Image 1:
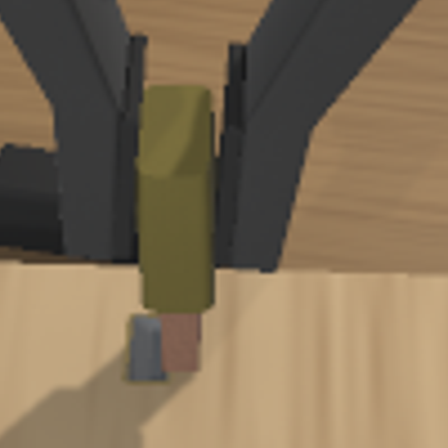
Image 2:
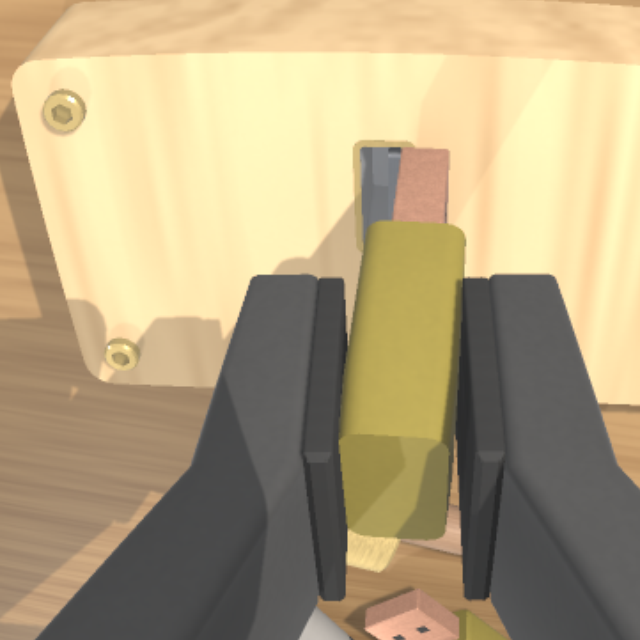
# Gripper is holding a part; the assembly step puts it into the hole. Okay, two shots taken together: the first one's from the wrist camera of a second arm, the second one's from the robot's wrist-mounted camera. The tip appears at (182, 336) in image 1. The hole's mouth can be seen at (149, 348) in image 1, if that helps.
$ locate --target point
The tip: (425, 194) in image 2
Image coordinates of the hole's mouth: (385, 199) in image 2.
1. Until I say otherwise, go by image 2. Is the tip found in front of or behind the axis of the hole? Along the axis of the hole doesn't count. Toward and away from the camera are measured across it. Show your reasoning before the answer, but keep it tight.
Image 2: tip at (425, 194), hole at (385, 199)
Image 1: tip at (182, 336), hole at (149, 348)
Let g be the gap along the axis, d the offset away from image 2's camera, and s the offset to the right in image 2
s ≈ 3.9 mm
In image 2 it looks -1.1 mm out along the axis: 0.56 g + 0.83 d - 0.03 s = -1.1
In image 1 it looks 1.5 mm out along the axis: 0.77 g - 0.64 d - 0.09 s = 1.5
Solving: g = 0.9 mm, d = -1.8 mm
Final answer: in front
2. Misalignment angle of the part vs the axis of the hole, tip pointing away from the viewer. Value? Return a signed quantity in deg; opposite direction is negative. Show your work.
Tip at (425, 194)
30 mm back along its center line: (399, 448)
If it were straight, that would be at (408, 415)
The difference has a component of 36.5 px away from the viewer
At about 8.84 px/mm, that's 36.5 / 8.84 = 4.1 mm
Its back end leans asin(4.1 / 30) = 8° that way, so its tip points toward the viewer
Final answer: -8
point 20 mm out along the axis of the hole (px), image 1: (148, 217)
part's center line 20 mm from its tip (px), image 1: (178, 219)
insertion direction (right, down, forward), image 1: [-0.01, 0.71, 0.71]
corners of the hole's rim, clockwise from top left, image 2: (359, 146), (409, 147), (409, 249), (363, 248)
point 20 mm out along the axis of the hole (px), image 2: (368, 331)
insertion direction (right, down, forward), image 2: [0.06, -0.71, 0.71]
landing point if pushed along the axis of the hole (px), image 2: (425, 188)
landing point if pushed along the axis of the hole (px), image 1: (182, 342)
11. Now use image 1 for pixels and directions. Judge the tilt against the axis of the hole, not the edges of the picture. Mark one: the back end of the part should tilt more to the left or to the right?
right
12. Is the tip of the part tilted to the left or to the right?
The tip is tilted to the right.
